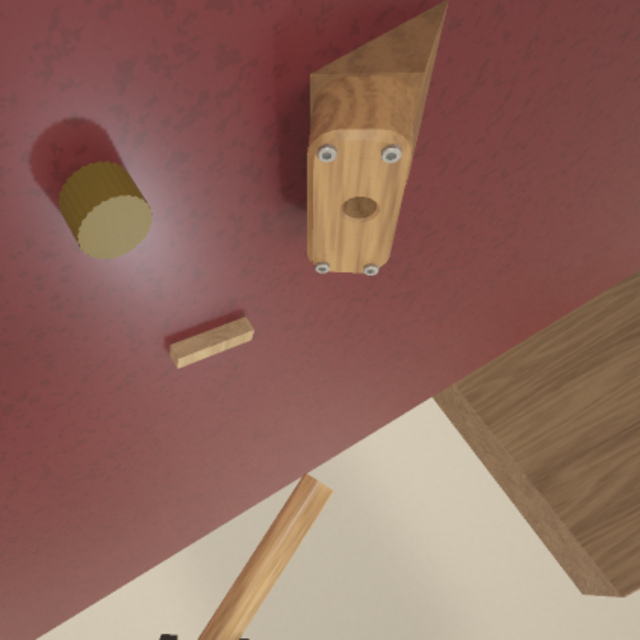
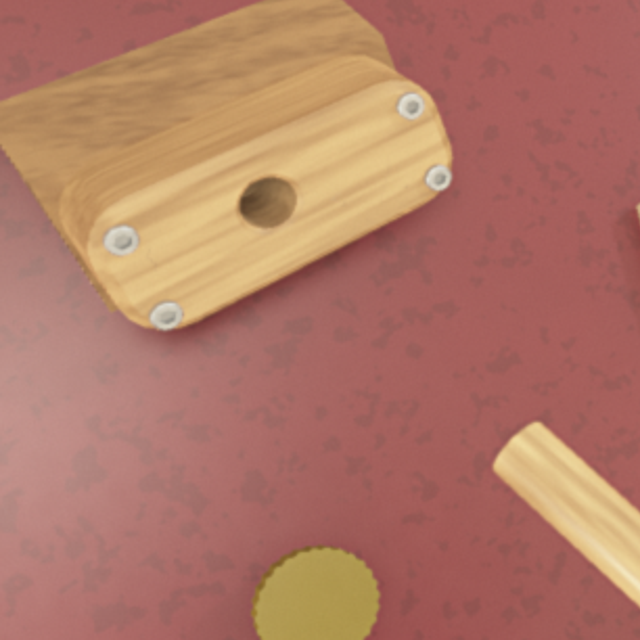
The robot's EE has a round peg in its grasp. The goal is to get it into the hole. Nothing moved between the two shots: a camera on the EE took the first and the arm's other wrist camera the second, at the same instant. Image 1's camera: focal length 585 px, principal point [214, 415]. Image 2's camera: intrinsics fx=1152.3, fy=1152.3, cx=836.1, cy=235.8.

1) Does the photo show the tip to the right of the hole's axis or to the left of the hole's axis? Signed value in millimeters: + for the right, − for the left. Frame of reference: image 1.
-4.2
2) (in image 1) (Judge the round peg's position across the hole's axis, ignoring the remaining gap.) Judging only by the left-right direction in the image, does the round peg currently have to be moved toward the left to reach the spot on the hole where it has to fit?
No
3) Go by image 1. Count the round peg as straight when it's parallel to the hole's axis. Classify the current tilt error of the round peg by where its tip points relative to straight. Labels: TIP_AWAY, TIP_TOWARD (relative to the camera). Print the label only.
TIP_TOWARD
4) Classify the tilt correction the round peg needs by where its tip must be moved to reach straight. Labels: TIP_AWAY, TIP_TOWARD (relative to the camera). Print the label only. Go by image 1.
TIP_AWAY
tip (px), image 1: [319, 482]
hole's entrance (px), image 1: [359, 210]
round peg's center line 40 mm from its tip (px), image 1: [233, 616]
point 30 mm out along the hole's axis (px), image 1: [351, 298]
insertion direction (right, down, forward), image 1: [0.15, -0.94, 0.31]
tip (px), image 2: [517, 447]
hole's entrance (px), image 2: [270, 204]
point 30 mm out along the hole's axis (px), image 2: [341, 269]
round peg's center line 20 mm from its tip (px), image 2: [624, 544]
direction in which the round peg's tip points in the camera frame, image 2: [-0.77, -0.61, 0.20]
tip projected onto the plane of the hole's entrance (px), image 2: [278, 223]
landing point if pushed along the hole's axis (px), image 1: [345, 209]
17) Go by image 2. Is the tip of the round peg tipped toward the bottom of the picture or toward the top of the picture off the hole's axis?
up
